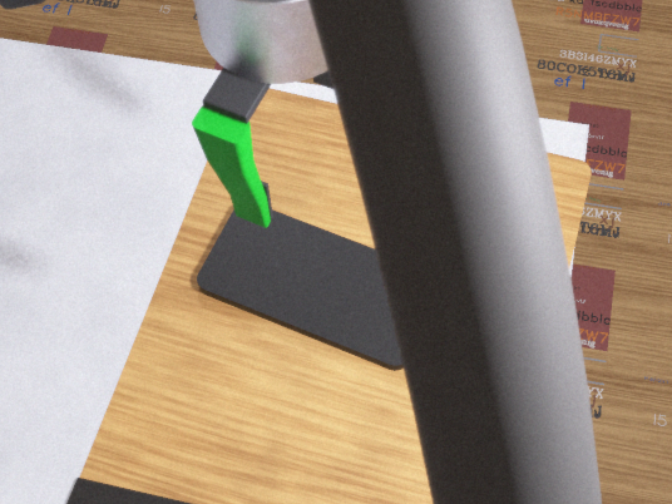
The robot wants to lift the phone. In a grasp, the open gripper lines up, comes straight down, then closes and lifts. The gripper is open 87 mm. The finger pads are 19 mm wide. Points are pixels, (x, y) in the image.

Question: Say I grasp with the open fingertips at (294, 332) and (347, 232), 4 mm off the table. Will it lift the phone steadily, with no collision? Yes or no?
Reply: Yes
